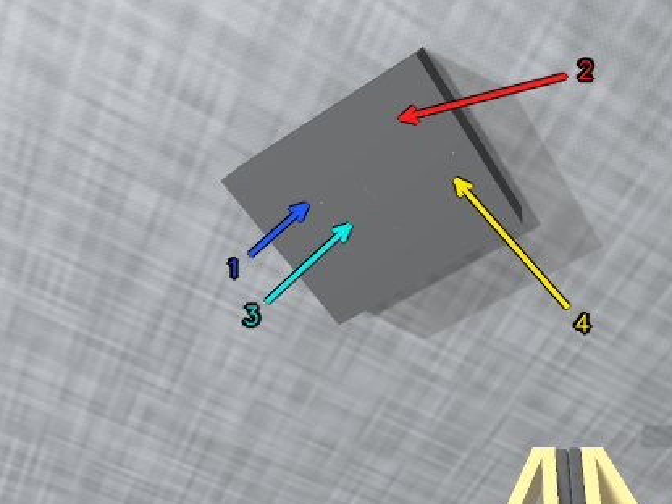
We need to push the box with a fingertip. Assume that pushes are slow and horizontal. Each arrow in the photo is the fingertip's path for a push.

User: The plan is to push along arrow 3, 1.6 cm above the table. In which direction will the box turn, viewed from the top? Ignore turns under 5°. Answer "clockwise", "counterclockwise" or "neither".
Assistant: neither
